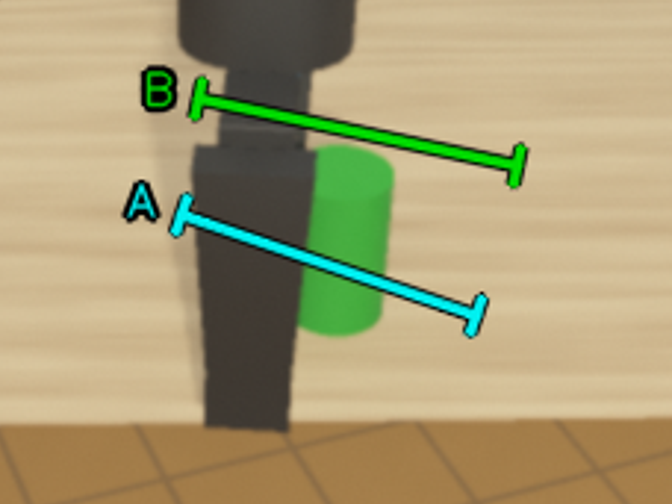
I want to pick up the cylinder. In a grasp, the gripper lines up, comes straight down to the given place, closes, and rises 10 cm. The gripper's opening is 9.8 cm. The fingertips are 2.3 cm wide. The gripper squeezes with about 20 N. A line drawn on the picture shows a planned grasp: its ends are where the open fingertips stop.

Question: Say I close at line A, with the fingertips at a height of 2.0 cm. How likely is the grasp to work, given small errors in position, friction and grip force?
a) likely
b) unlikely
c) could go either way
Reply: a
